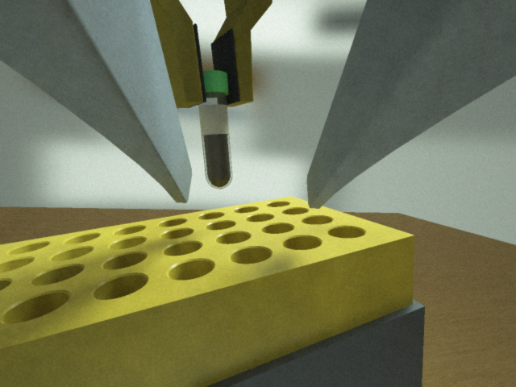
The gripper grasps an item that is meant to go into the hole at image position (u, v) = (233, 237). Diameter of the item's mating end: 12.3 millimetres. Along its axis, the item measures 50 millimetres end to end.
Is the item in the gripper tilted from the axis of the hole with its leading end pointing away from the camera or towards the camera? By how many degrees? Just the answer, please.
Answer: towards, 1°
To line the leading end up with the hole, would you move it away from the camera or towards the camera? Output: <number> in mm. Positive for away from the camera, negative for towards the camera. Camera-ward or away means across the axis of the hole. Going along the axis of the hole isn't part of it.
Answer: -14.0
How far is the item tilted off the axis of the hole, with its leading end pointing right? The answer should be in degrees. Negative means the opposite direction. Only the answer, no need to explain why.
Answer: -1
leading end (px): (220, 188)
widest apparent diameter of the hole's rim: 35 px
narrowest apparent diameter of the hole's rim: 11 px
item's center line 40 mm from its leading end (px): (212, 98)
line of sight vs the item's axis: 82°
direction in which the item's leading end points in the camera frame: [0.07, 0.98, 0.17]
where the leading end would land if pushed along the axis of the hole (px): (224, 228)
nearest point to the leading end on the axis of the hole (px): (228, 193)
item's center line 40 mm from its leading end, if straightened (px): (210, 97)
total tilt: 1°
